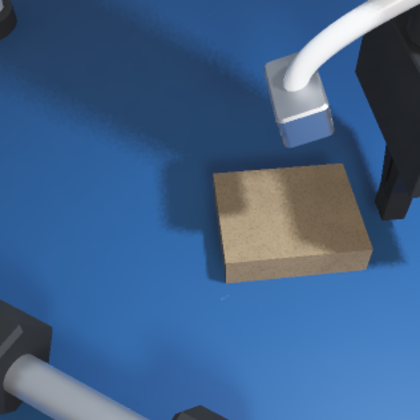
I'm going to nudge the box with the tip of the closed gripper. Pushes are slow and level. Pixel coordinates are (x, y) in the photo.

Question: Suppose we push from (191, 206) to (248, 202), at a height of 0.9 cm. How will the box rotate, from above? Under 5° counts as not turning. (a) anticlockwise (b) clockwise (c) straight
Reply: b
